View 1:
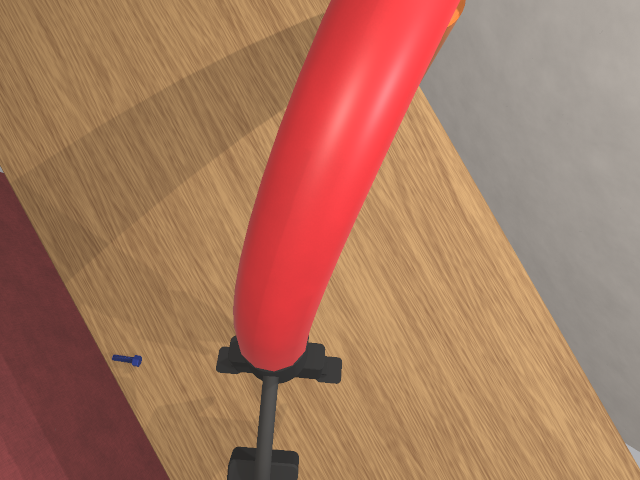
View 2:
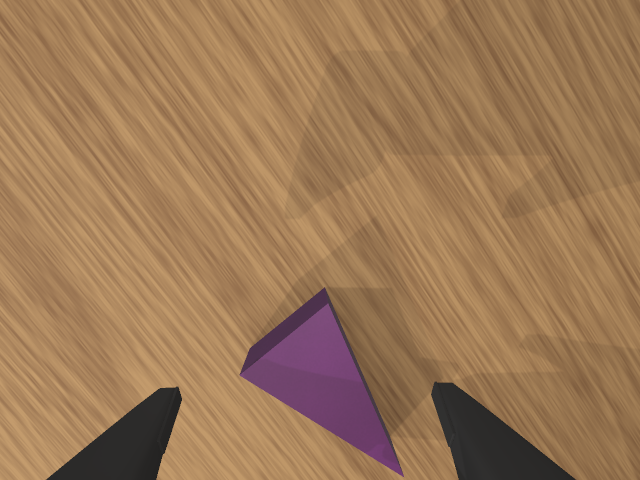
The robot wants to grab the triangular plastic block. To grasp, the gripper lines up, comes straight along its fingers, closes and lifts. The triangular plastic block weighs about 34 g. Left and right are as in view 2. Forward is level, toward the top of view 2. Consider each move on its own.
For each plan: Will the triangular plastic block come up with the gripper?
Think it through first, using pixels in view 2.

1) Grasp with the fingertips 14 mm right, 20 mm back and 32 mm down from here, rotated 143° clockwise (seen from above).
Open fingertips: (266, 453) and (421, 338)
Their height above the table: 13 mm
Way in: clear.
The fingers overlap it by 14 mm from their tips.
Width at the pads: 25 mm
Once gripped, the pads press on it about 20° from head-on.
Weight: about 34 g
Center of mass: (323, 371)
The pads can hold that.
Answer: Yes.

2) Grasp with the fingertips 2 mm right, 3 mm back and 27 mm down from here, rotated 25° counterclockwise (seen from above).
Open fingertips: (220, 403) and (405, 318)
Their height above the table: 18 mm
Way in: clear.
The fingers overlap it by 9 mm from their tips.
Width at the pads: 35 mm
Once gripped, the pads press on it about 15° from head-on.
Weight: about 34 g
Center of mass: (323, 371)
The pads can hold that.
Answer: Yes.

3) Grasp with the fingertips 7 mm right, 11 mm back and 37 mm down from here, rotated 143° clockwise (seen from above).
Open fingertips: (249, 423) and (399, 311)
Their height above the table: 7 mm
Way in: clear.
The fingers overlap it by 20 mm from their tips.
Width at the pads: 33 mm
Once gripped, the pads press on it about 20° from head-on.
Weight: about 34 g
Center of mass: (323, 371)
The pads can hold that.
Answer: Yes.

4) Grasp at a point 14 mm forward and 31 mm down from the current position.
Open fingertips: (206, 316) and (407, 313)
Their height above the table: 13 mm
Way in: clear.
The fingers overlap it by 14 mm from their tips.
They meet a corner or a slope.
That's too steep for friction to hold.
Answer: No.

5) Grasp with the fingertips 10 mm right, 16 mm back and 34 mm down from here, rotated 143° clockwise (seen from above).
Open fingertips: (257, 438) and (409, 325)
Their height above the table: 10 mm
Way in: clear.
The fingers overlap it by 17 mm from their tips.
Width at the pads: 29 mm
Once gripped, the pads press on it about 15° from head-on.
Weight: about 34 g
Center of mass: (323, 371)
The pads can hold that.
Answer: Yes.

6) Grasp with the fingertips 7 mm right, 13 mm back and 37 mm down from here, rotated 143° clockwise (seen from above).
Open fingertips: (251, 428) and (400, 317)
Their height above the table: 7 mm
Way in: clear.
The fingers overlap it by 21 mm from their tips.
Width at the pads: 32 mm
Once gripped, the pads press on it about 20° from head-on.
Weight: about 34 g
Center of mass: (323, 371)
The pads can hold that.
Answer: Yes.
